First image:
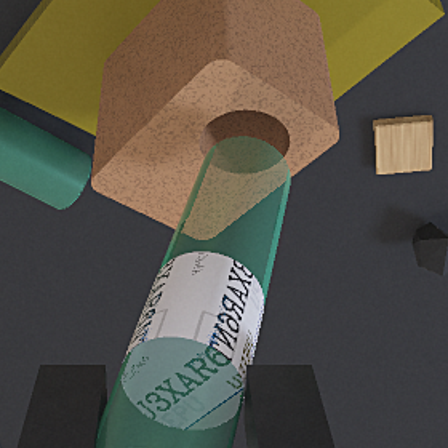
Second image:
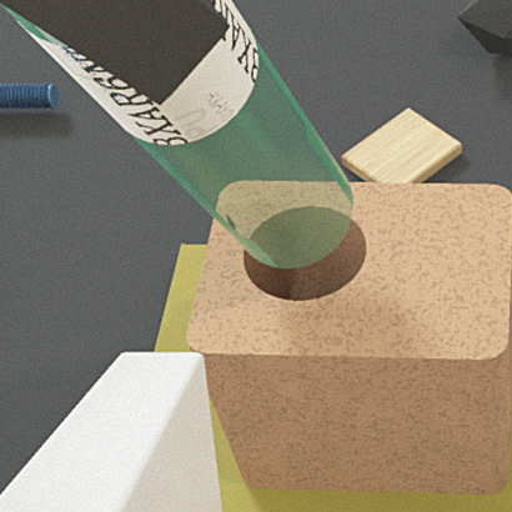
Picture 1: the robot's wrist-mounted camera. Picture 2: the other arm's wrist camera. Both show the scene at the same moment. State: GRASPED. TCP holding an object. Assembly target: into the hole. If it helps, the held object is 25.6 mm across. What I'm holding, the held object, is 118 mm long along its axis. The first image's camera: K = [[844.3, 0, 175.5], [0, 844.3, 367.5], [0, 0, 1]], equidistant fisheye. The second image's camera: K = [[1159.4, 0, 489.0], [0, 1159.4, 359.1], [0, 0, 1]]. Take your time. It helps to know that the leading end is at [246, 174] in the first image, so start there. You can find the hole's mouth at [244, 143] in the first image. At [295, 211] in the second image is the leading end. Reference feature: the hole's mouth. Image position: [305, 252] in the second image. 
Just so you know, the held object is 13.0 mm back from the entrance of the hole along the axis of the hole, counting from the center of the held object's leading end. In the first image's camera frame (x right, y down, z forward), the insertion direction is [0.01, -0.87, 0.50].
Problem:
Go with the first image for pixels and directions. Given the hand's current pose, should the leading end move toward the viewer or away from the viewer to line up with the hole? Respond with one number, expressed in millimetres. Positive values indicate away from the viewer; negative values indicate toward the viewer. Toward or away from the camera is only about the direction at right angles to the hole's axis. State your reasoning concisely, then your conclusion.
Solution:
The first image: leading end at [246, 174], hole at [244, 143]
The second image: leading end at [295, 211], hole at [305, 252]
Let g be the gap along the axis, d the offset away from the first image's camera, and s the offset to the right in the first image
s ≈ 0.0 mm
In the first image it looks 9.1 mm out along the axis: 0.71 g + 0.71 d = 9.1
In the second image it looks -0.1 mm across the axis (right is positive): 0.91 d - 0.42 s = -0.1
Solving: g = 12.9 mm, d = -0.1 mm
So: 0.1
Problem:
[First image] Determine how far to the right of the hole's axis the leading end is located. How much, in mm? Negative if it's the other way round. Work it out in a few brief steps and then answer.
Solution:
Leading end at [246, 174], hole at [244, 143]
Gap along the axis ≈ 13.0 mm
Pushed straight in, it lands at [244, 142]
Its miss has a component of 0.0 px to the left
Scale that way ≈ 3.4 px/mm
Offset = 0.0 / 3.4 = 0.0 mm
So: 0.0
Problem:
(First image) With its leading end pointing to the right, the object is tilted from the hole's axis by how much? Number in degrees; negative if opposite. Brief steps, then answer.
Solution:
Leading end at [246, 174]
50 mm back along its center line: [215, 275]
If it were straight, that would be at [253, 321]
The difference has a component of 34.8 px to the left
At about 4.11 px/mm, that's 34.8 / 4.11 = 8.5 mm
Its rear end leans asin(8.5 / 50) = 10° that way, so its leading end points to the right
So: 10
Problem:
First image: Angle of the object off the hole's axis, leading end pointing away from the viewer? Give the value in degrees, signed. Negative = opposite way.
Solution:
18
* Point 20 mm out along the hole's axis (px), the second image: [290, 188]
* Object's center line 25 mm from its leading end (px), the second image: [253, 160]
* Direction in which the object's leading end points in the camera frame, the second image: [0.15, 0.26, 0.95]
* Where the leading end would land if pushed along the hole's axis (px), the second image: [304, 252]
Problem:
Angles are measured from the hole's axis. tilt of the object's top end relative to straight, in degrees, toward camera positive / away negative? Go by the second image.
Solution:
+17°
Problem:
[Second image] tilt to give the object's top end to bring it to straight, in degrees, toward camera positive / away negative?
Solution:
-17°
